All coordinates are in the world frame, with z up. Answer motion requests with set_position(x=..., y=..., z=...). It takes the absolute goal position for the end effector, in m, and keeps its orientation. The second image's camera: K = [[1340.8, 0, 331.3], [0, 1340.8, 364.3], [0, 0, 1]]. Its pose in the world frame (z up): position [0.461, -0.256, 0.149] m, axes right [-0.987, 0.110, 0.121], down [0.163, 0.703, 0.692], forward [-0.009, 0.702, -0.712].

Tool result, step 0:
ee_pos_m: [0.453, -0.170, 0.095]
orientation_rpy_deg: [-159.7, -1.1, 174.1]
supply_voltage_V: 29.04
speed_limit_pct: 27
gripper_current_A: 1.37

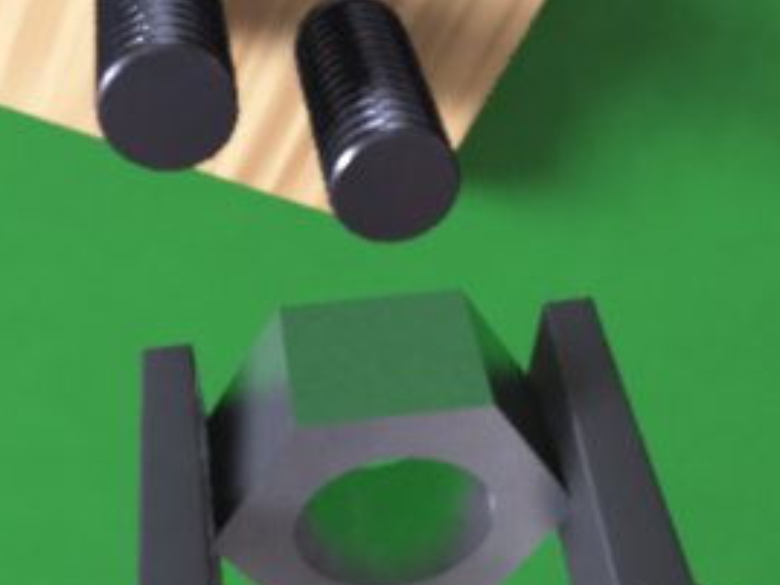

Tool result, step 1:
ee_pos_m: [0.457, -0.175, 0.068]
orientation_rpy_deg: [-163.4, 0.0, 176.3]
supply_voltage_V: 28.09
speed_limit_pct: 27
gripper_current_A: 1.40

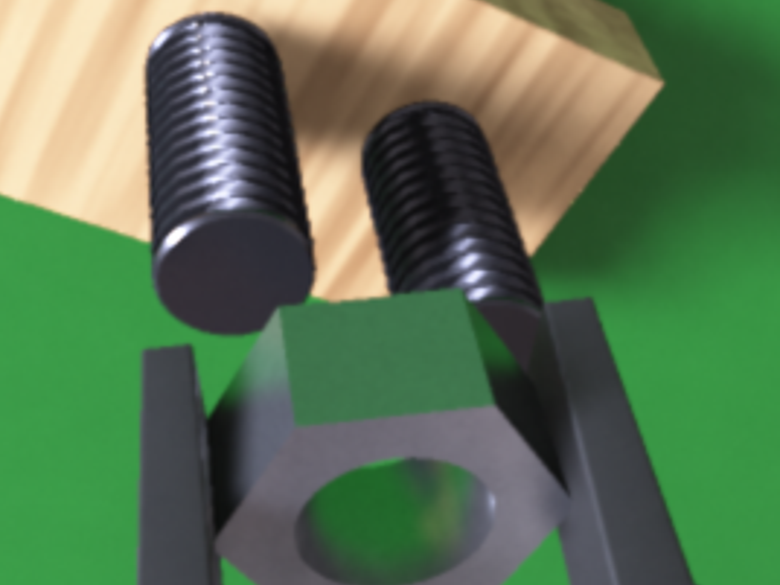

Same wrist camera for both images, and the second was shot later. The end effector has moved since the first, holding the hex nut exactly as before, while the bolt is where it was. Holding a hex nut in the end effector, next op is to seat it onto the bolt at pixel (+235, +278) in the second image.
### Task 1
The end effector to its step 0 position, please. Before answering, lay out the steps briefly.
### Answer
Now at [0.457, -0.175, 0.068]
Move by [-0.004, 0.005, 0.027]
x: 0.457 - 0.004 = 0.453
y: -0.175 + 0.005 = -0.170
z: 0.068 + 0.027 = 0.095
Answer: set_position(x=0.453, y=-0.170, z=0.095)
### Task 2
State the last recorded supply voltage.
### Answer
28.09 V
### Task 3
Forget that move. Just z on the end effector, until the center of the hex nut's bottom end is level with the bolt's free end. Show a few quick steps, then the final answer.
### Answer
Now at [0.457, -0.175, 0.068]
Move by [0.000, 0.000, -0.015]
x: 0.457 + 0.000 = 0.457
y: -0.175 + 0.000 = -0.175
z: 0.068 - 0.015 = 0.053
Answer: set_position(x=0.457, y=-0.175, z=0.053)
